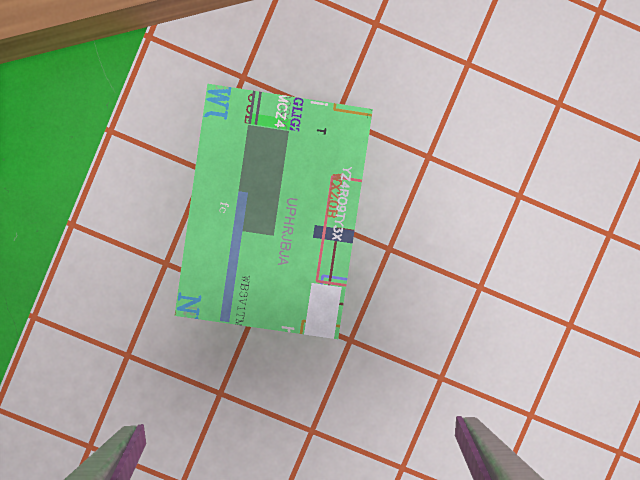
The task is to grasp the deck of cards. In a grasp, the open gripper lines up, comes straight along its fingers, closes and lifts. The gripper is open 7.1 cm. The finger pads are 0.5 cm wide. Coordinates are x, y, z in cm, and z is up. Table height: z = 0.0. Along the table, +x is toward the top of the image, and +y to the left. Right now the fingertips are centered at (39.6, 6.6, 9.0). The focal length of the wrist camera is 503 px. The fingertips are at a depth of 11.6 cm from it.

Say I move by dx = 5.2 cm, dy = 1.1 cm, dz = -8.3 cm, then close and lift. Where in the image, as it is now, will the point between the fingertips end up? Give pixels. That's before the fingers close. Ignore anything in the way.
(276, 212)

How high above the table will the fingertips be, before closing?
0.7 cm

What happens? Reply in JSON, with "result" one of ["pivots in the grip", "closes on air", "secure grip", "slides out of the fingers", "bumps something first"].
{"result": "secure grip"}

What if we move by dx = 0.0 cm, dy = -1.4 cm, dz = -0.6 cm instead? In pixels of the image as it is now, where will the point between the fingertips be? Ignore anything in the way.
(360, 418)

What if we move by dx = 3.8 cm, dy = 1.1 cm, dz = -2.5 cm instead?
(262, 256)

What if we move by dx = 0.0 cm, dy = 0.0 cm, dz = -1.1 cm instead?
(301, 412)

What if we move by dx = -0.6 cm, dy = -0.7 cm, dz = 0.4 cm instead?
(332, 463)

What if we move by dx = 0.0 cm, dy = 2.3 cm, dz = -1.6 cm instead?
(214, 404)

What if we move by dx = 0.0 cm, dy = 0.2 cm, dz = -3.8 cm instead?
(296, 378)

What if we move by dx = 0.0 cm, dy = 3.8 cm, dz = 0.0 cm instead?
(132, 430)
